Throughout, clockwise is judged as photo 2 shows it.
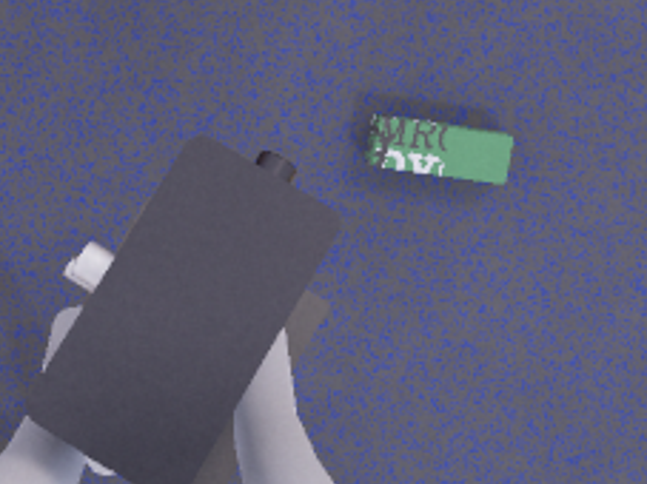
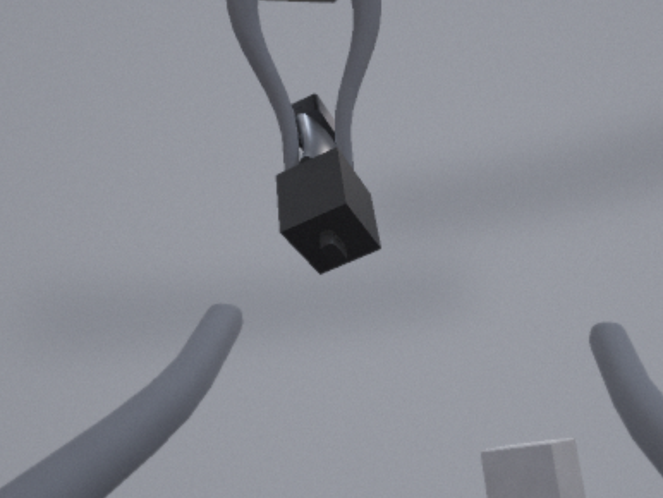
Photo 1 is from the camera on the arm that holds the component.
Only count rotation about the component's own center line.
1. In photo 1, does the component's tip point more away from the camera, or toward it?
Away

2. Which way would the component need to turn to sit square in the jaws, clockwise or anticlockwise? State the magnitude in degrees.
28 deg clockwise
